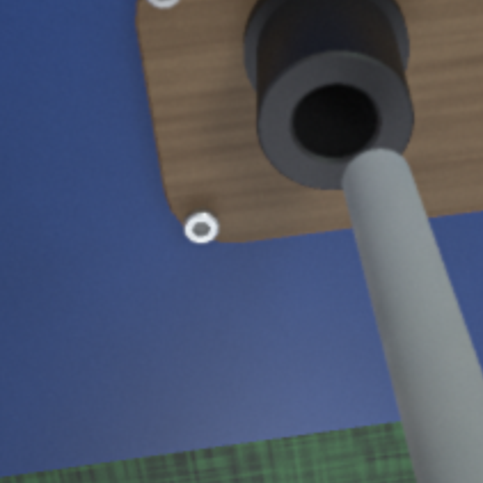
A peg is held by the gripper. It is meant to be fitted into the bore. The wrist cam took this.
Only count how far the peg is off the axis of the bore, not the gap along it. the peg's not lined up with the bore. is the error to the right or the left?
to the right
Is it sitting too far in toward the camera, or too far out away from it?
Too far out away from it
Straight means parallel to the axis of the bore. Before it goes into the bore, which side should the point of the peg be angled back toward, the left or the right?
It should be angled back toward the right.
